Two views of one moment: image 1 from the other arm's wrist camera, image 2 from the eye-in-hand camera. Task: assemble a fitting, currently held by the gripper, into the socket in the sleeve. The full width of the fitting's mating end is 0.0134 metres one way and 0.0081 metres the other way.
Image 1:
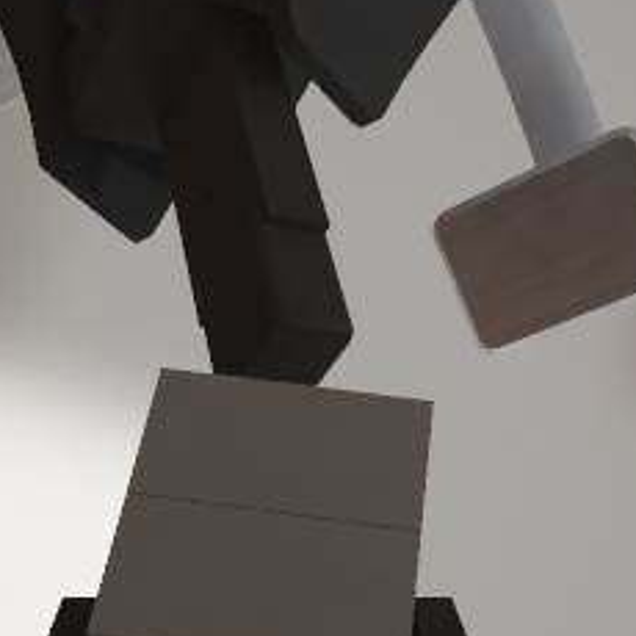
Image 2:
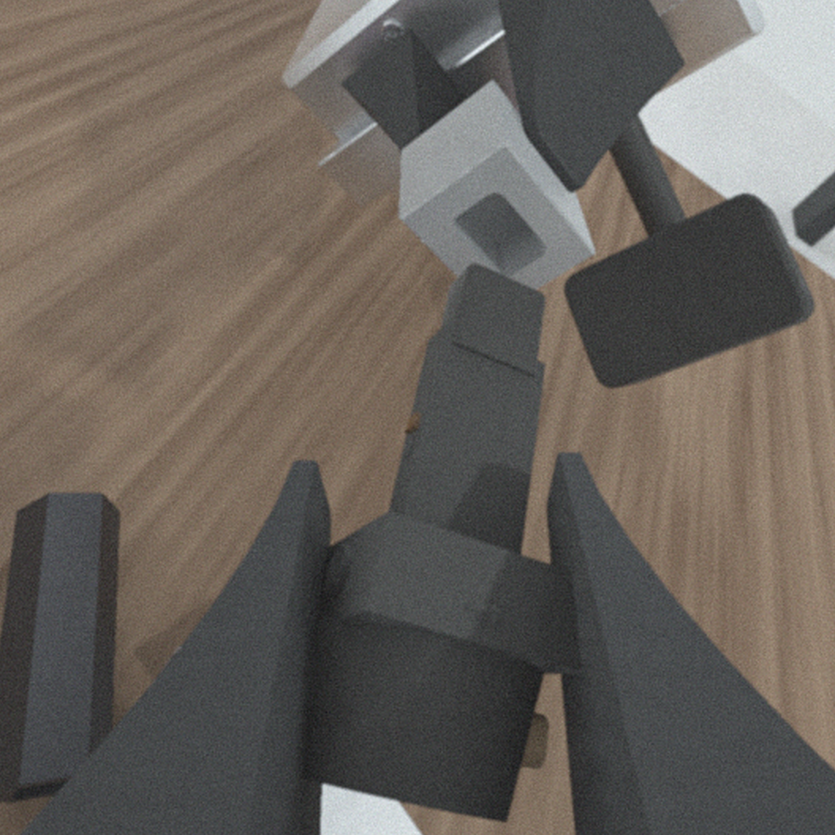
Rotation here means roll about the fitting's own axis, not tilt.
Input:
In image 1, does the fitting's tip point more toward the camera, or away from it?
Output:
toward

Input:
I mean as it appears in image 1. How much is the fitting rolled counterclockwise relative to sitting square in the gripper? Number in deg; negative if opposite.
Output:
25

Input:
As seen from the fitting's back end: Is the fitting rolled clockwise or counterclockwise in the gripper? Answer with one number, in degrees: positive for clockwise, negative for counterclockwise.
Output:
25
